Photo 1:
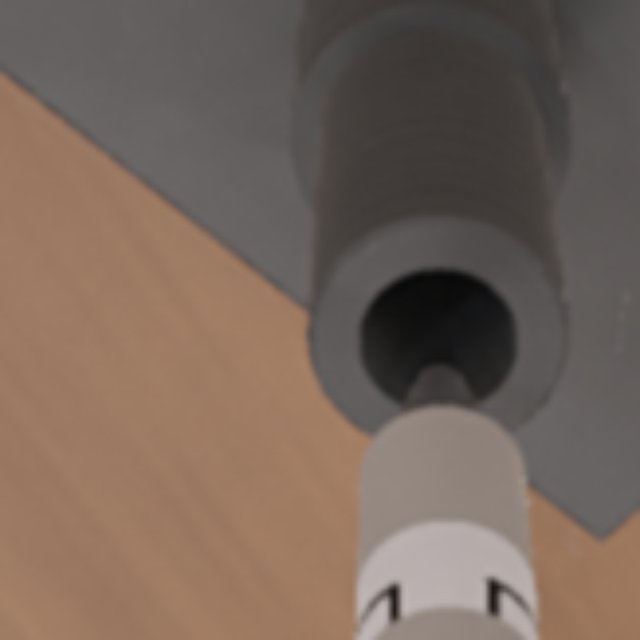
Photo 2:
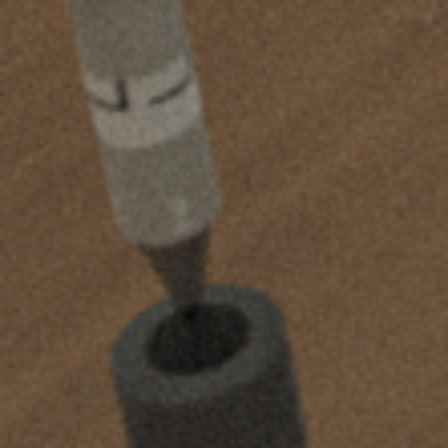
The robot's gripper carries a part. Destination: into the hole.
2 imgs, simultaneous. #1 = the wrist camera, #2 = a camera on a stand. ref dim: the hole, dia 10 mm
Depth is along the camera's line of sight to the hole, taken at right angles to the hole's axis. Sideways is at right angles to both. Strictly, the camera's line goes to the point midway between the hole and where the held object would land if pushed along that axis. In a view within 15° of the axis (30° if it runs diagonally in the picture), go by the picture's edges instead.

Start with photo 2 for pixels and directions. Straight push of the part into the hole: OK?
Yes. It's lined up and straight, so slide it straight in.
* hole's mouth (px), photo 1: (438, 342)
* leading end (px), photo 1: (439, 357)
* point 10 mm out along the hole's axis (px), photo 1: (441, 426)
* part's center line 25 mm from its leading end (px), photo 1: (446, 590)
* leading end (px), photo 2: (194, 325)
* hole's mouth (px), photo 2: (197, 339)
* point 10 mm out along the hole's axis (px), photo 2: (180, 259)
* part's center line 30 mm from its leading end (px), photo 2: (140, 76)
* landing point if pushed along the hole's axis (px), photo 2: (197, 339)
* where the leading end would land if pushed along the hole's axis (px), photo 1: (438, 343)

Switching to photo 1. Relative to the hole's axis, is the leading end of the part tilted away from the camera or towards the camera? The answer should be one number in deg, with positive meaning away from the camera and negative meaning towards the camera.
0
